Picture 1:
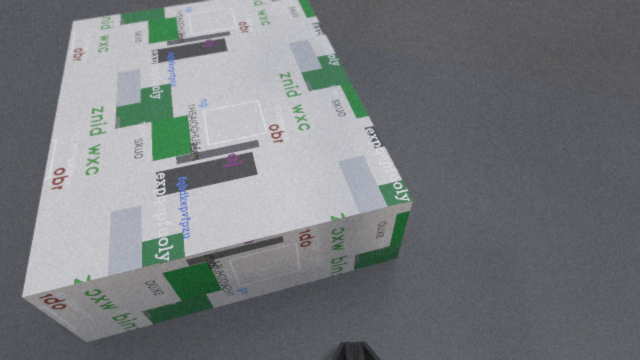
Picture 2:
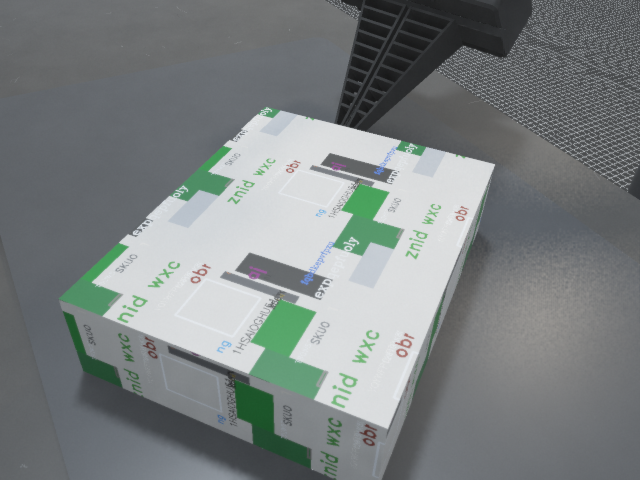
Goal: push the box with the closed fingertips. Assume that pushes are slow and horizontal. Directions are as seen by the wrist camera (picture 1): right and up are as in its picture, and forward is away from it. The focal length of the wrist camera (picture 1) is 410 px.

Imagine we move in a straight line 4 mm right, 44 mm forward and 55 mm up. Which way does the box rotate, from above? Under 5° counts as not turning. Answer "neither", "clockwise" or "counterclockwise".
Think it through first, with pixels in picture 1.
The push goes from [353, 350] to [354, 203].
In picture 1, it goes mostly up.
The center of mass is at [216, 126]. Projected to the push's height, it's at [221, 143].
The push's line passes right of the center of mass.
Pushing up, right of the center of mass, turns it counterclockwise.
Answer: counterclockwise
